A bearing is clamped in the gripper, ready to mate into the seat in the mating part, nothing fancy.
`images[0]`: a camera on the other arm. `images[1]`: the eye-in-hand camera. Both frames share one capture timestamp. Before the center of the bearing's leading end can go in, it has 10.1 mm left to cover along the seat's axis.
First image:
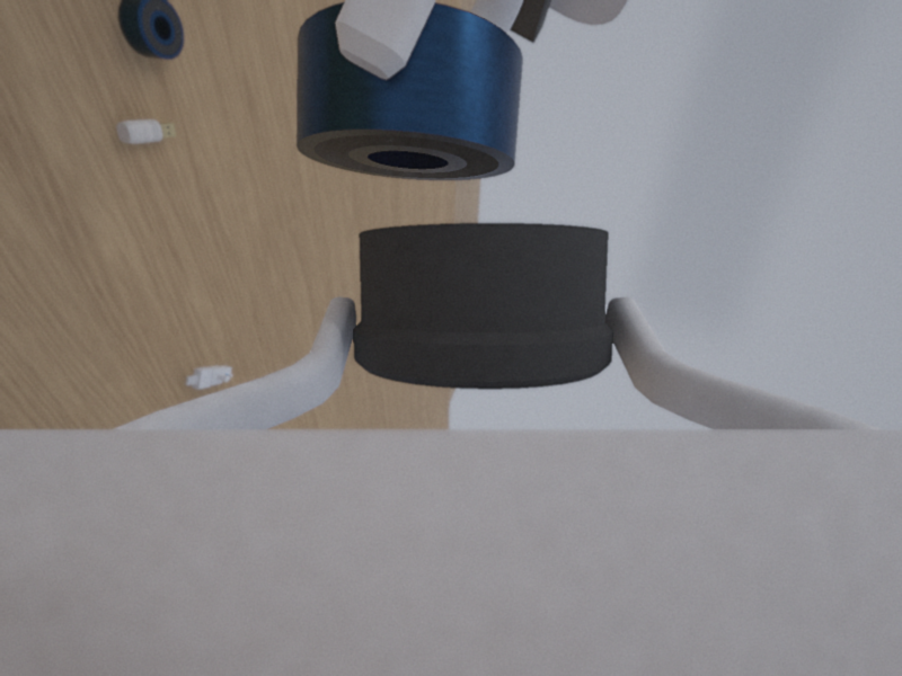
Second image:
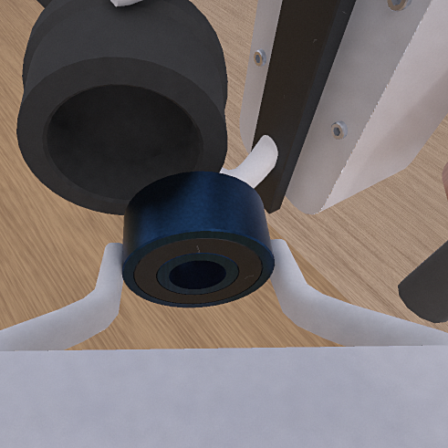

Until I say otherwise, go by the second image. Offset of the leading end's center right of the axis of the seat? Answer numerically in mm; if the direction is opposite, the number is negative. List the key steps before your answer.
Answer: Leading end at [193, 222], seat at [124, 155]
Gap along the axis ≈ 10.1 mm
Pushed straight in, it lands at [191, 188]
Its miss has a component of 66.7 px right
Scale that way ≈ 4.27 px/mm
Offset = 66.7 / 4.27 = 15.6 mm
=> 15.6

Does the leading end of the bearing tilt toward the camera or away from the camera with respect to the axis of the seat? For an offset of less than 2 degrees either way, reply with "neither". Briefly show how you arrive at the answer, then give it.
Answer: Leading end at [193, 222]
10 mm back along its center line: [196, 257]
If it were straight, that would be at [195, 259]
The difference has a component of 1.4 px toward the camera
At about 2.23 px/mm, that's 1.4 / 2.23 = 0.6 mm
Its tail end leans asin(0.6 / 10) = 3° that way, so its leading end points away from the camera
=> Away

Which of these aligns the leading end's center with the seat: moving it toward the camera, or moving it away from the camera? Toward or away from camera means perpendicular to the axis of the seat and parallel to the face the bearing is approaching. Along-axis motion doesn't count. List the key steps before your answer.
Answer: The second image: leading end at [193, 222], seat at [124, 155]
The first image: leading end at [408, 160], seat at [481, 235]
Let g be the gap along the axis, d the offset away from the second image's camera, and s the offset to the right in the second image
s ≈ 15.6 mm
In the second image it looks 13.8 mm out along the axis: 0.72 g + 0.69 d - 0.09 s = 13.8
In the first image it looks -11.3 mm across the axis (right is positive): -1.0 d + 0.01 s = -11.3
Solving: g = 10.1 mm, d = 11.5 mm
=> Toward

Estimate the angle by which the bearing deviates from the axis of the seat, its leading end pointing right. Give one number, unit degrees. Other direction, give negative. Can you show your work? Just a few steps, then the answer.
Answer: Leading end at [193, 222]
10 mm back along its center line: [196, 257]
If it were straight, that would be at [195, 259]
The difference has a component of 0.7 px right
At about 4.49 px/mm, that's 0.7 / 4.49 = 0.2 mm
Its tail end leans asin(0.2 / 10) = 1° that way, so its leading end points left
=> -1

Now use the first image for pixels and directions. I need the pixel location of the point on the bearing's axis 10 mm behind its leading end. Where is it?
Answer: [411, 91]

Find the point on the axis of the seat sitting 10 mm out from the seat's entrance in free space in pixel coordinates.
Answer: [482, 180]

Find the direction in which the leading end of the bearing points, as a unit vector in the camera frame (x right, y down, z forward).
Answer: [-0.06, 0.99, 0.15]

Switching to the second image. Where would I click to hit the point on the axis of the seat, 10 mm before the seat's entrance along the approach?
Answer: [122, 190]

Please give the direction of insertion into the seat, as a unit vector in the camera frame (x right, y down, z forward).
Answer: [0.00, -0.89, 0.46]

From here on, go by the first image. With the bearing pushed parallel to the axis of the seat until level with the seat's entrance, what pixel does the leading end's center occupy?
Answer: [409, 227]
